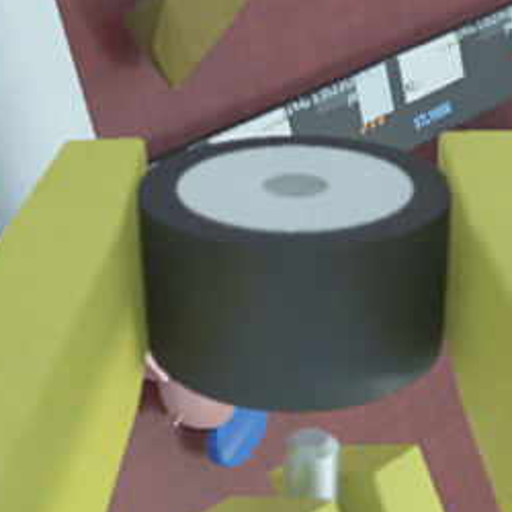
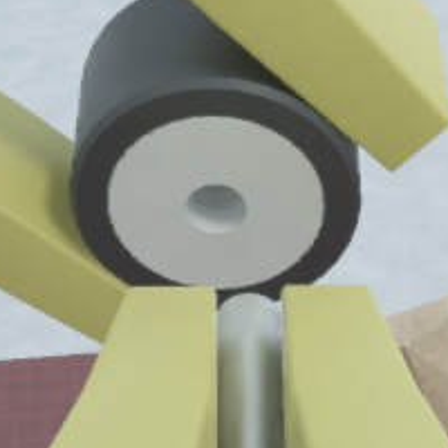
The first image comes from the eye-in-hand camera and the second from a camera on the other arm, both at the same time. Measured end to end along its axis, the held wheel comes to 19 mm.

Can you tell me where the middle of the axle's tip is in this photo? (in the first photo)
(310, 437)
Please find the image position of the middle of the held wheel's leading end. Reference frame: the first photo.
(295, 341)
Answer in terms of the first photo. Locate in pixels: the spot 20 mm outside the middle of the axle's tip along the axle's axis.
(307, 290)
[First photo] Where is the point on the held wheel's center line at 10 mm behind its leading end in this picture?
(295, 261)
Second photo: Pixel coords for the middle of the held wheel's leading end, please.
(216, 209)
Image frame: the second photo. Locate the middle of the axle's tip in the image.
(248, 309)
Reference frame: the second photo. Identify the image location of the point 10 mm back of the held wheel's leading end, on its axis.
(217, 153)
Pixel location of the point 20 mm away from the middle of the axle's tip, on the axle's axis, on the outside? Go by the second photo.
(246, 191)
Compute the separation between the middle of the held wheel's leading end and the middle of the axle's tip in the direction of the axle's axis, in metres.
0.015
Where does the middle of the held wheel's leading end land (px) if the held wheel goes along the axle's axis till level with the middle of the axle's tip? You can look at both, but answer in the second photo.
(216, 301)
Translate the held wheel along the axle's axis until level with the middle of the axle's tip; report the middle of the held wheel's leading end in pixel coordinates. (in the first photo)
(298, 452)
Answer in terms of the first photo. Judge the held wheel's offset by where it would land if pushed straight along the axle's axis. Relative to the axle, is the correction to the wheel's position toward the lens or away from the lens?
Away from the lens
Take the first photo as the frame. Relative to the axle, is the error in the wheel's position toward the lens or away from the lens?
Toward the lens
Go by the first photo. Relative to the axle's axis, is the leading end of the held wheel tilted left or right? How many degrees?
1 deg left
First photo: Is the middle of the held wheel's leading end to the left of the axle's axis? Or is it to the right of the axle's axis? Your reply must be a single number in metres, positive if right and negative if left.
-0.002
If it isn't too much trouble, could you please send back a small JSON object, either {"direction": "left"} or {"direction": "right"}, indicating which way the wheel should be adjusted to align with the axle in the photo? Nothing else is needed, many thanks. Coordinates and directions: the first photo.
{"direction": "right"}
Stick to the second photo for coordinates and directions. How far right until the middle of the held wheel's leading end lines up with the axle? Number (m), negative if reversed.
+0.004
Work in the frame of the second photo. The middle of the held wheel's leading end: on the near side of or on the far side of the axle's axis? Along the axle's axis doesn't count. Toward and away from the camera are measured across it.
near side
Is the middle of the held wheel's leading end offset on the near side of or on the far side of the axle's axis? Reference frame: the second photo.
near side
